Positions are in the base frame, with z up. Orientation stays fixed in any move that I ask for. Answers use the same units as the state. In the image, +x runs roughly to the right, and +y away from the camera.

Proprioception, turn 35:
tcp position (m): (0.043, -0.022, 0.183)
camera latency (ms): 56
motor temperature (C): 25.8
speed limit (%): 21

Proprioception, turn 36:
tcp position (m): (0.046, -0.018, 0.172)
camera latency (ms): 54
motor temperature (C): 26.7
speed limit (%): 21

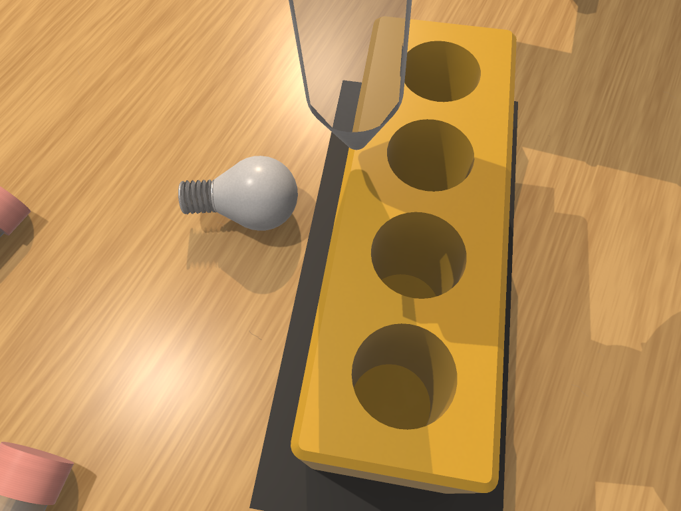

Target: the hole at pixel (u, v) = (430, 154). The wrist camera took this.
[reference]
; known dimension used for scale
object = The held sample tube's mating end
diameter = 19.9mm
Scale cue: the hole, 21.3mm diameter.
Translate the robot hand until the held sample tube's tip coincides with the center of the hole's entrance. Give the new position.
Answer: (0.064, -0.018, 0.166)

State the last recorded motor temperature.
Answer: 26.7 C
